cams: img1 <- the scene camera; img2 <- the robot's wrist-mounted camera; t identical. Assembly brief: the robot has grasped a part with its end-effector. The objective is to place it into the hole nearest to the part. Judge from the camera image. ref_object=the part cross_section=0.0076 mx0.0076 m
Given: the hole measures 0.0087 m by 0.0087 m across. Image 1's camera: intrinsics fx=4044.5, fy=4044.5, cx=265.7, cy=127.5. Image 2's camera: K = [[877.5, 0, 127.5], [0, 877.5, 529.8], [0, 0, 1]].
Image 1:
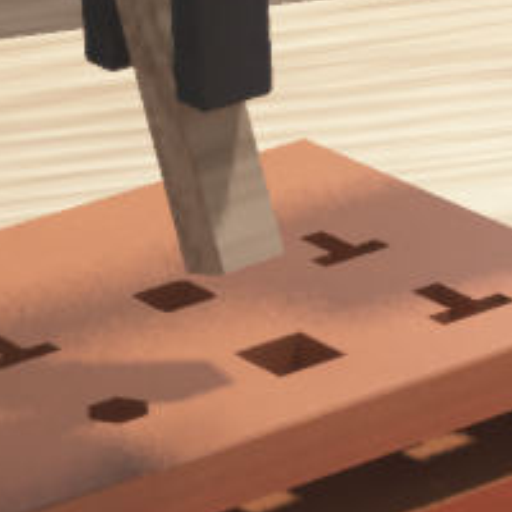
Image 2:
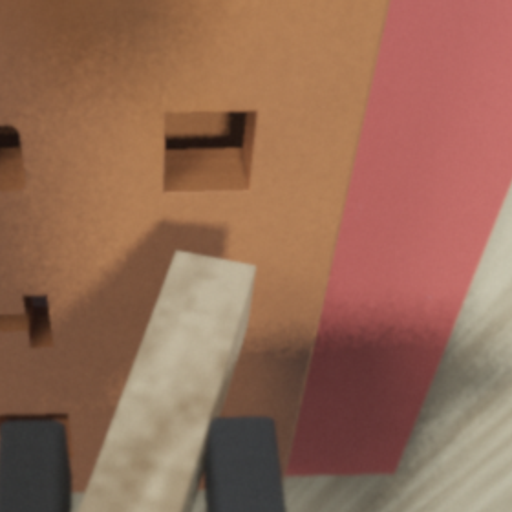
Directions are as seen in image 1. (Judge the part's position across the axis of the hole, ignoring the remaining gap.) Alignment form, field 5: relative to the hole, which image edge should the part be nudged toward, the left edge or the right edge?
Right edge

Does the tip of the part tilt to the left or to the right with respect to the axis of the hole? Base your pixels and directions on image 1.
right

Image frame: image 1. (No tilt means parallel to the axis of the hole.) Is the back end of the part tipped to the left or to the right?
left

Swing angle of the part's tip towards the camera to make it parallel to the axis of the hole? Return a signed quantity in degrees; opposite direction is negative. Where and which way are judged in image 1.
-13

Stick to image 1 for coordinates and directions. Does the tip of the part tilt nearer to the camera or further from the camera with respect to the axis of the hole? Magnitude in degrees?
13° nearer

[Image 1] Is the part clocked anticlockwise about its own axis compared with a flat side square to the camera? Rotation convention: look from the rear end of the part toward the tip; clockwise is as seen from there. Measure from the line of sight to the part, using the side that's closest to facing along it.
yes

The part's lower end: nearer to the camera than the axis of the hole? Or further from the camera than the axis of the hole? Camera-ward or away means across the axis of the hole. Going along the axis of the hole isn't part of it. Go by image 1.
nearer

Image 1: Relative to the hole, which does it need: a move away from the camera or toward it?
away
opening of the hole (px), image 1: (289, 353)
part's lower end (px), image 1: (235, 263)
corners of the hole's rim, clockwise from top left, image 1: (232, 352), (298, 331), (346, 354), (280, 376)
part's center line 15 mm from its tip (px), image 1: (199, 125)
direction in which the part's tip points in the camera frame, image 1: [0.25, 0.96, 0.12]
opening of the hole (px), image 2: (208, 154)
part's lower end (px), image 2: (213, 288)
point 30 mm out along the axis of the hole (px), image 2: (230, 385)
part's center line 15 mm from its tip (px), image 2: (173, 407)
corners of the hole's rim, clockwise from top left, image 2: (165, 113), (257, 111), (248, 191), (163, 193)
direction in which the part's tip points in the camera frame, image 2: [0.28, -0.83, 0.48]
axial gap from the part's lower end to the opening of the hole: 12.0 mm
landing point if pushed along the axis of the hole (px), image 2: (206, 207)
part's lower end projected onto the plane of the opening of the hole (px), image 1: (242, 369)

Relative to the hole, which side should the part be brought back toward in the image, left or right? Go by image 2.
Right

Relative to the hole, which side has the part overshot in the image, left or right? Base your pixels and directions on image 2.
Left
